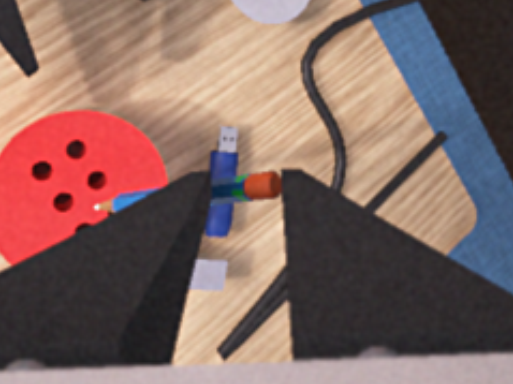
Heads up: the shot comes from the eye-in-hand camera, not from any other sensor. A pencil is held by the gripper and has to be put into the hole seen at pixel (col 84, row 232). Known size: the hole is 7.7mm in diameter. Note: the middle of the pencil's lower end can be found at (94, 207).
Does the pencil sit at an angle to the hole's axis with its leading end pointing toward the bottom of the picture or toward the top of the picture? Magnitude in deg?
down, 10°

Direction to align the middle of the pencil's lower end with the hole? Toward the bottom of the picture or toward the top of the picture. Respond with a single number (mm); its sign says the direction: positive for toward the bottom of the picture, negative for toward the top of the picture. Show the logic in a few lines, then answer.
Leading end at (94, 207), hole at (84, 232)
Gap along the axis ≈ 18.9 mm
Pushed straight in, it lands at (90, 199)
Its miss has a component of 32.5 px toward the top of the picture
Scale that way ≈ 2.63 px/mm
Offset = 32.5 / 2.63 = 12.4 mm
=> 12.4

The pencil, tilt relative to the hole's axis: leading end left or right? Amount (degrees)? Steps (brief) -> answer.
Leading end at (94, 207)
50 mm back along its center line: (182, 196)
If it were straight, that would be at (112, 236)
The difference has a component of 73.7 px right
At about 3.57 px/mm, that's 73.7 / 3.57 = 20.6 mm
Its tail end leans asin(20.6 / 50) = 24° that way, so its leading end points left
=> left, 24°

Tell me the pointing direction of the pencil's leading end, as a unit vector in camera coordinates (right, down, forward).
[-0.73, 0.19, 0.66]

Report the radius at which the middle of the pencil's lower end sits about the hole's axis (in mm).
12.5 mm
